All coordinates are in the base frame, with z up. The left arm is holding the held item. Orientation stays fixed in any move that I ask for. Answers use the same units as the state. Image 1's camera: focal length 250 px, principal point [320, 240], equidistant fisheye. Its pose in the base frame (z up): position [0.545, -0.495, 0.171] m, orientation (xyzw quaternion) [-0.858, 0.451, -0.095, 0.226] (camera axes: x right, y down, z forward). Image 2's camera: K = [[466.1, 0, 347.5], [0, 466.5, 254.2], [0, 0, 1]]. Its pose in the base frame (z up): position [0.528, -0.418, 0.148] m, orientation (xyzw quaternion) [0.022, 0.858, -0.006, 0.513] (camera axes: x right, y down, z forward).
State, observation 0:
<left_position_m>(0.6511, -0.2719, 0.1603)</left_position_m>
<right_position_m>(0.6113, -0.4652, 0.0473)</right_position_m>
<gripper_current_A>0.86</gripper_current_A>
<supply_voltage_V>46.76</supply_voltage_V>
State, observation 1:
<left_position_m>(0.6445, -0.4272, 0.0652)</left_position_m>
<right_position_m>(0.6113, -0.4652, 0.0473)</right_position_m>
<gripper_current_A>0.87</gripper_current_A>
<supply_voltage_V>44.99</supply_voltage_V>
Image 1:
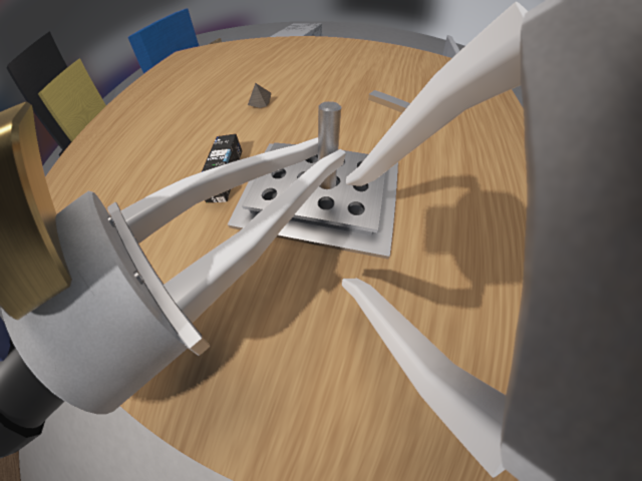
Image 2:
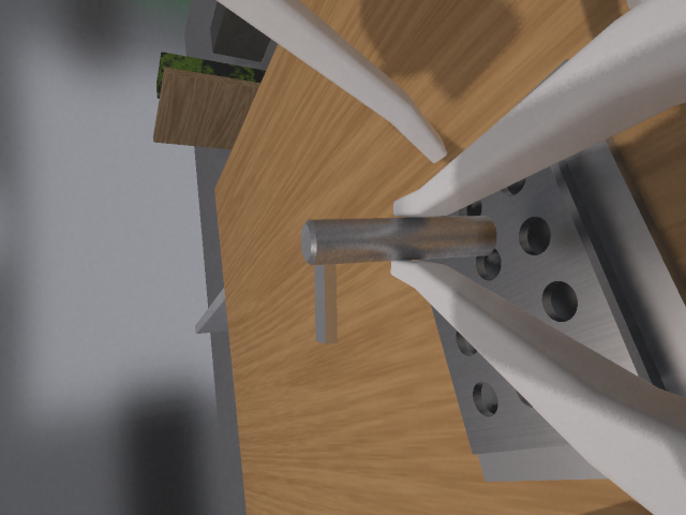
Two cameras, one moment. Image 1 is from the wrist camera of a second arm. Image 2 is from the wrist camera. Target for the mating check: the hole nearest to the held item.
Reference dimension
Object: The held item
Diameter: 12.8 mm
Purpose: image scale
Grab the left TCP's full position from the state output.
(0.6445, -0.4272, 0.0652)
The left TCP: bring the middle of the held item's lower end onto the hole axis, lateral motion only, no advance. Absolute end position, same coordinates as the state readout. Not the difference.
(0.6429, -0.4271, 0.0652)
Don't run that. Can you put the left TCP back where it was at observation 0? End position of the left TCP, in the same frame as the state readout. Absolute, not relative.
(0.6511, -0.2719, 0.1603)
